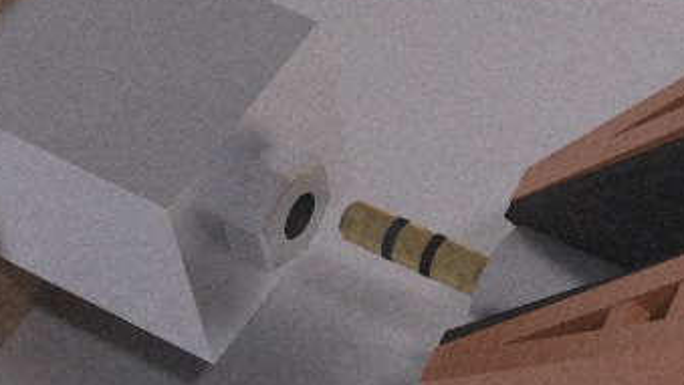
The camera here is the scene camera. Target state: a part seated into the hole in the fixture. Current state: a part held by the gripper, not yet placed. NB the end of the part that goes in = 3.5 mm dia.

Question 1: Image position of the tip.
(347, 217)

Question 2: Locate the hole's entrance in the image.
(299, 215)

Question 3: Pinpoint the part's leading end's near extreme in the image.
(342, 214)

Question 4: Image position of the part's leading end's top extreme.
(353, 203)

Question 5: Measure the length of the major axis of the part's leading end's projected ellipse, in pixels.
31

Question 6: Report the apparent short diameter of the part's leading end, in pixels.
11

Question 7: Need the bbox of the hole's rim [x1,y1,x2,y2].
[284, 191, 314, 239]

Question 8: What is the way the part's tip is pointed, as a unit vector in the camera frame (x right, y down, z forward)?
[-0.87, -0.35, 0.35]

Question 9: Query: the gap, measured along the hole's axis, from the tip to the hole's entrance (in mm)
2.0

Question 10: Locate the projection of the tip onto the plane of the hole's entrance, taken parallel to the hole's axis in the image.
(327, 207)

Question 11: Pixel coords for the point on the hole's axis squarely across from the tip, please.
(319, 225)

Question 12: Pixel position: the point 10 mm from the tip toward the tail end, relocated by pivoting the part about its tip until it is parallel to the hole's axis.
(452, 267)

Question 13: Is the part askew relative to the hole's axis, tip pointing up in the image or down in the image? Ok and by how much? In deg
1° down

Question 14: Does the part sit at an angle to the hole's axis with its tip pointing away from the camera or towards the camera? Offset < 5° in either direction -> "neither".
neither

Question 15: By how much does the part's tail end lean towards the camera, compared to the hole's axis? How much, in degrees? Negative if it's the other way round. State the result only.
-3

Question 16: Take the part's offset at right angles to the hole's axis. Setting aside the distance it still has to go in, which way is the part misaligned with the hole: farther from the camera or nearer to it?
Farther

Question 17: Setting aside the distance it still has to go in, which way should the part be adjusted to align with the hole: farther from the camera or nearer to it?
Nearer

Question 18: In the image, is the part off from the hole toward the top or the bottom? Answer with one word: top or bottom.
top

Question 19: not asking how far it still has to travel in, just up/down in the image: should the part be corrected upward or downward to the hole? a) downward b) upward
a

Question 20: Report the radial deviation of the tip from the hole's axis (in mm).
4.3
